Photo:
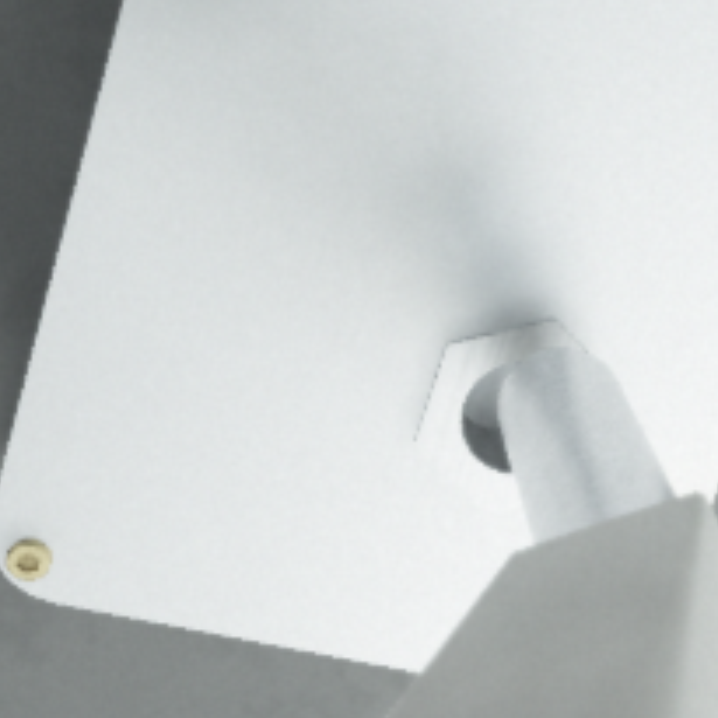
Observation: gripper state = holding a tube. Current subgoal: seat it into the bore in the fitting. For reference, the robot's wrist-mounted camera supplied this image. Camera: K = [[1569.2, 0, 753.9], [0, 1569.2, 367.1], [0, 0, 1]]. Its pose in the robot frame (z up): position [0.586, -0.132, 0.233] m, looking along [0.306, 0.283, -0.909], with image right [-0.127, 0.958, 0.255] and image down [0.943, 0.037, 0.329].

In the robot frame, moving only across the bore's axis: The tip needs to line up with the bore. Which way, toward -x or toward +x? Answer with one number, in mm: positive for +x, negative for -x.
5.1
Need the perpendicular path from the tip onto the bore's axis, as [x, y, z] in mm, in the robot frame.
[5.1, -3.3, 0.0]
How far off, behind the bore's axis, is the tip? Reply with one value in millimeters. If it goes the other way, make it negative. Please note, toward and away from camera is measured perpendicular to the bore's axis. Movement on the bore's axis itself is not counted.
-3.4
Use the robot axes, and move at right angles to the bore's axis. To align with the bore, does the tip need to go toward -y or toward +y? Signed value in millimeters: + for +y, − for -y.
-3.3
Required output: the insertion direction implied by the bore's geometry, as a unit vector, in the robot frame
[0.00, 0.00, -1.00]
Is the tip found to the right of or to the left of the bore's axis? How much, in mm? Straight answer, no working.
5.1 mm right
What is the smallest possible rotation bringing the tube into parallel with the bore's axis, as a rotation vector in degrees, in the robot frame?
[0, 0, 0]
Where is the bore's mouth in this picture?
x=521, y=418
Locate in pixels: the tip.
x=560, y=407
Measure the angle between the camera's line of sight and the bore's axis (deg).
22
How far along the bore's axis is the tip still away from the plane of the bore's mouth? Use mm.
9.1 mm
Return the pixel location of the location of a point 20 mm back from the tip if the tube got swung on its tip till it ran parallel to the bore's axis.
x=586, y=470
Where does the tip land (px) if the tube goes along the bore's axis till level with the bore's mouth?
x=550, y=382
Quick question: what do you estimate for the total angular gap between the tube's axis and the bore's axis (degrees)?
0
